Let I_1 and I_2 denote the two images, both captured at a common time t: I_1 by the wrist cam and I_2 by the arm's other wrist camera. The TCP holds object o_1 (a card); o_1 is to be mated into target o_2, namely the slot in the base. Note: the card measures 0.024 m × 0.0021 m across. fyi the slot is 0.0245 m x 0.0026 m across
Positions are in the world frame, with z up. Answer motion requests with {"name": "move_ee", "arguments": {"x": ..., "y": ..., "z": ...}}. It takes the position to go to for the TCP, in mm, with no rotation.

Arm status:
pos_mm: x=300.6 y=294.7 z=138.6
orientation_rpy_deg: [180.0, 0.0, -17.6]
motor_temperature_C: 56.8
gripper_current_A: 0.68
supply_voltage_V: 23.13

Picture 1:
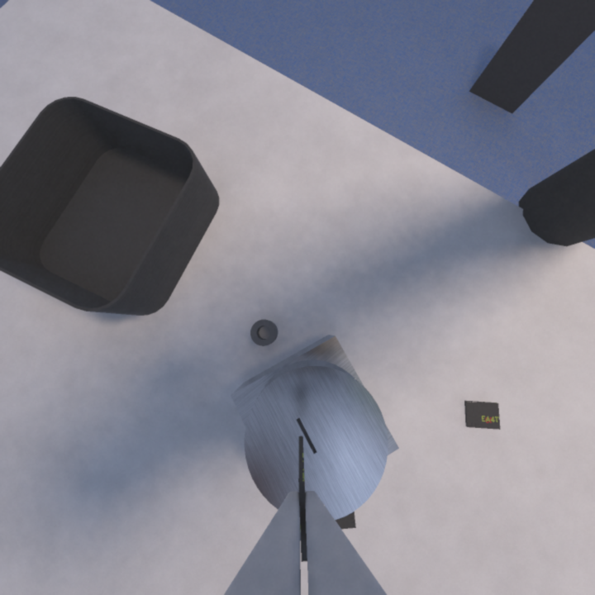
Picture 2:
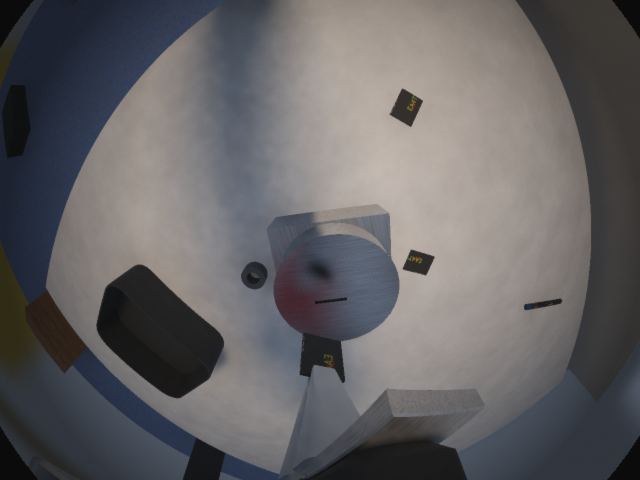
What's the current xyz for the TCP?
x=300.6 y=294.7 z=138.6
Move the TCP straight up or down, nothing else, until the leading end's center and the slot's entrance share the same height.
{"name": "move_ee", "arguments": {"x": 300.6, "y": 294.7, "z": 98.6}}
